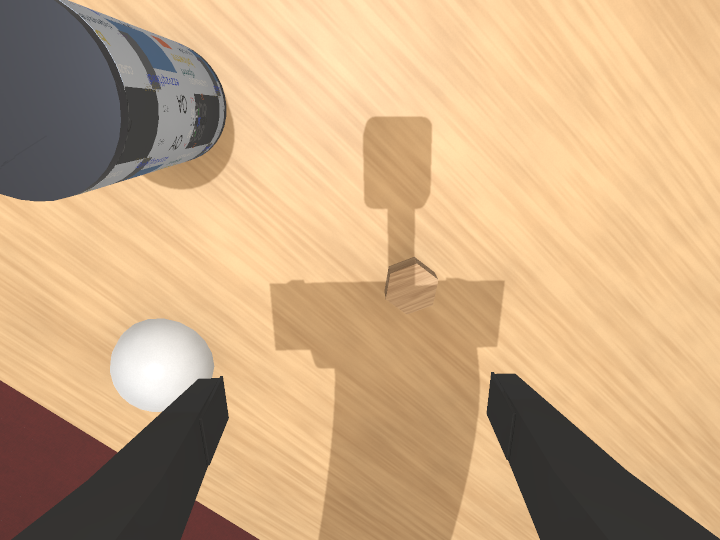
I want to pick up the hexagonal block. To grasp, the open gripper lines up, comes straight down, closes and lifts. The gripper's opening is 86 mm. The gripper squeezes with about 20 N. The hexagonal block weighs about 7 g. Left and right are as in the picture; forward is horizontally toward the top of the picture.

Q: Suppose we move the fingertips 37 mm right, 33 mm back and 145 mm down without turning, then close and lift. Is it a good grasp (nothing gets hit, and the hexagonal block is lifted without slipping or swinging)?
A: Yes

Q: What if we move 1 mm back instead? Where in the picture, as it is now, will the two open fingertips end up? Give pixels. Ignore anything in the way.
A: (226, 399) and (488, 395)

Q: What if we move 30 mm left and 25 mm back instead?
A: (146, 459) and (394, 454)

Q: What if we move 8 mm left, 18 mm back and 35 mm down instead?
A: (234, 379) and (439, 376)

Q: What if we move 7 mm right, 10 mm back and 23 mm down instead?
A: (265, 381) and (487, 377)

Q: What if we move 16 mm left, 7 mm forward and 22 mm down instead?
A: (196, 345) and (429, 341)

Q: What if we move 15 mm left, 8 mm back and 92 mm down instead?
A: (246, 303) and (407, 300)
